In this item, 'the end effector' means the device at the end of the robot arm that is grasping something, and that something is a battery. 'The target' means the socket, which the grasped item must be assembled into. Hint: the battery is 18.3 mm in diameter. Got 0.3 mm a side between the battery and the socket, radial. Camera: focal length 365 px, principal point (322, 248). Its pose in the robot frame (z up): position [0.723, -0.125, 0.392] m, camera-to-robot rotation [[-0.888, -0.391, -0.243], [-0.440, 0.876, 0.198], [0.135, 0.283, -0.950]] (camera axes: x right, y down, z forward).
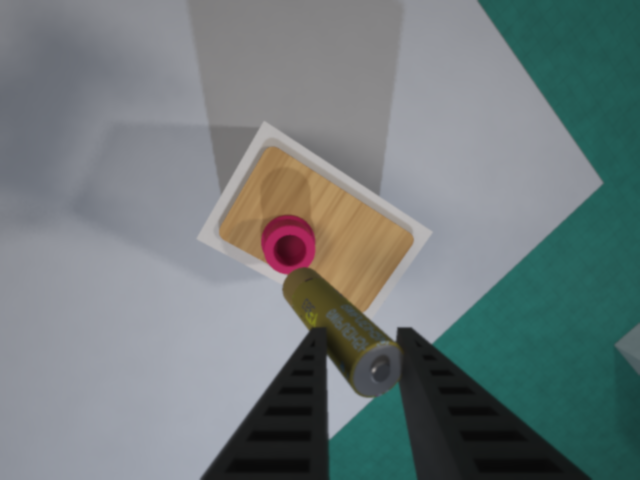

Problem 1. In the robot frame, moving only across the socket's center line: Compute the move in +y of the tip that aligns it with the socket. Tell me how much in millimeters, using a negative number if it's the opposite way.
0.5
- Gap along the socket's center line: 52.4 mm
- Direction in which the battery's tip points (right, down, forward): [-0.39, -0.27, 0.88]
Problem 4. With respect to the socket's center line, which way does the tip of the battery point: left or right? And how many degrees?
14.7 degrees left
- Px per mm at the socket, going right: 1.7
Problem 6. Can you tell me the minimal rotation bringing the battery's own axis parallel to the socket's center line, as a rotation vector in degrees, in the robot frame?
[-6, 14, 0]
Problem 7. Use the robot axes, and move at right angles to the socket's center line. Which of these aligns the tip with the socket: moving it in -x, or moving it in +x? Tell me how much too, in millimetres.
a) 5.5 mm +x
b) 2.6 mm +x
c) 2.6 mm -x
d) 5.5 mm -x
b
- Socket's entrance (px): (289, 250)
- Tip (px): (301, 286)
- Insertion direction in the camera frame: [-0.14, -0.28, 0.95]
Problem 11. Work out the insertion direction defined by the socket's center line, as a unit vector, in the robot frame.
[0.00, 0.00, -1.00]
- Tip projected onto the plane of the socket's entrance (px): (294, 251)
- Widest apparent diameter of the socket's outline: 33 px
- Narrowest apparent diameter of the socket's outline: 31 px
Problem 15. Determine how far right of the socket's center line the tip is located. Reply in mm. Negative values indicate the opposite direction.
2.4
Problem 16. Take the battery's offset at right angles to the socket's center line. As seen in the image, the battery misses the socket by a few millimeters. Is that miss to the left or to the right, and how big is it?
To the right, 2.4 mm
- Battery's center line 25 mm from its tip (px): (324, 310)
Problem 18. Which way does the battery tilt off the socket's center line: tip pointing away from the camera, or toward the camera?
Toward
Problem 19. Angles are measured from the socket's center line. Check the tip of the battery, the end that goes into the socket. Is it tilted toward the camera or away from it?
Toward the camera
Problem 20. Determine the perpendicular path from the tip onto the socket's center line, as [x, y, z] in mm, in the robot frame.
[2.6, 0.5, 0.0]
